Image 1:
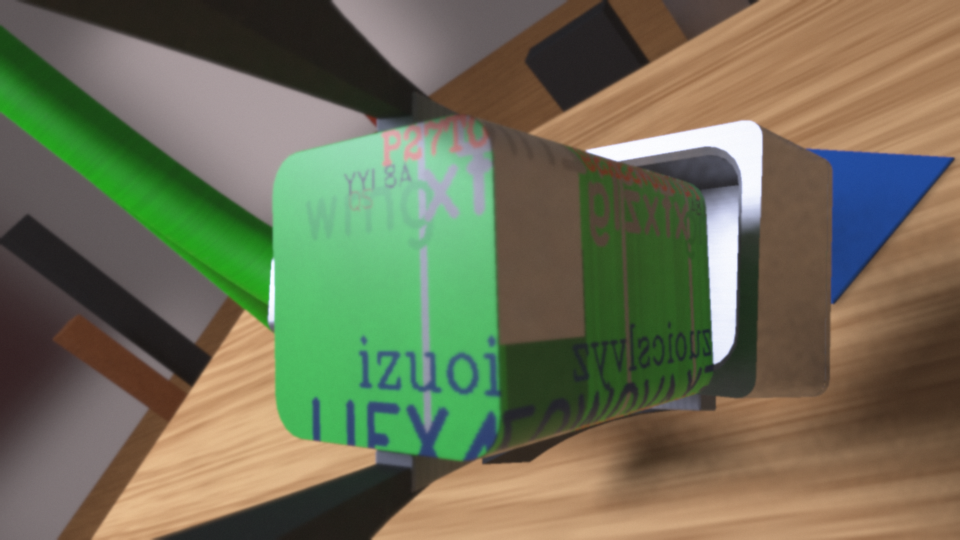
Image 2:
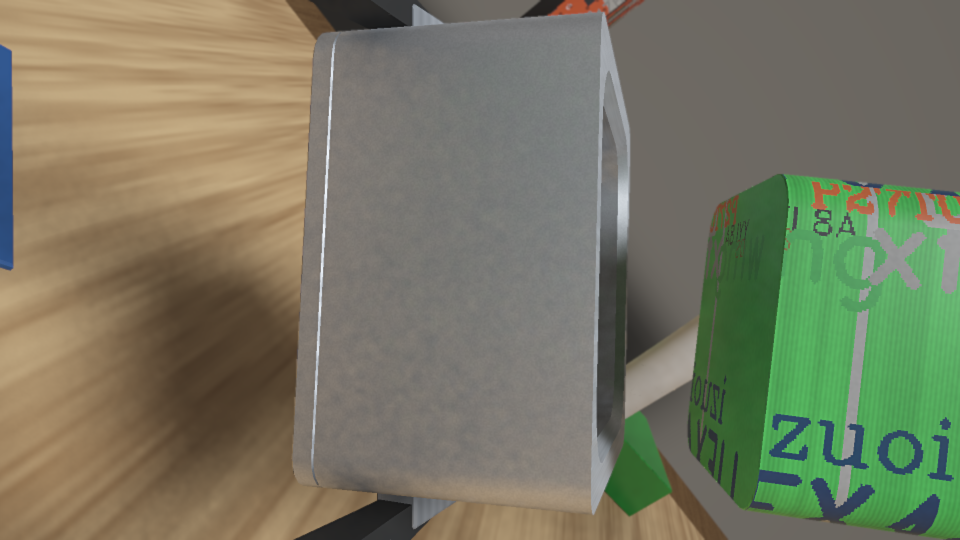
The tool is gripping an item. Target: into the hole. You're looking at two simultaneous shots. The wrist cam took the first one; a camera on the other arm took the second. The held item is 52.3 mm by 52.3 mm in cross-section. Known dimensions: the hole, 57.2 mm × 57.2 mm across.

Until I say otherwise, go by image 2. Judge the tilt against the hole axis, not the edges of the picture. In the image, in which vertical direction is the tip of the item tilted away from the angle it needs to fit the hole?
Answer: Up
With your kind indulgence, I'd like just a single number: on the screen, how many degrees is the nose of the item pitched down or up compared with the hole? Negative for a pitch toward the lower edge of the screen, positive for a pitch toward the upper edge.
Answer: +5.5°
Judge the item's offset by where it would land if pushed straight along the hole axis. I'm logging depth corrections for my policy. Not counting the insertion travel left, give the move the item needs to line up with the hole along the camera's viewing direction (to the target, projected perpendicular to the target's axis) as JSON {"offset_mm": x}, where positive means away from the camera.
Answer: {"offset_mm": -5.3}
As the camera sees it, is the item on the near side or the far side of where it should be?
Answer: the far side
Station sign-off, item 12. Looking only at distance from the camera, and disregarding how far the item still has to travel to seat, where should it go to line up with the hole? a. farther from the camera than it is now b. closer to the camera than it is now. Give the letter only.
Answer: b
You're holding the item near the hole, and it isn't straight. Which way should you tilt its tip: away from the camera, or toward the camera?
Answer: away
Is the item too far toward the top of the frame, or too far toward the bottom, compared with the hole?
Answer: Too far toward the bottom
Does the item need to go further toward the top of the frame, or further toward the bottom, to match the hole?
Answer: Further toward the top
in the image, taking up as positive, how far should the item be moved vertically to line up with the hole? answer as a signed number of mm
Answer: +10.3 mm
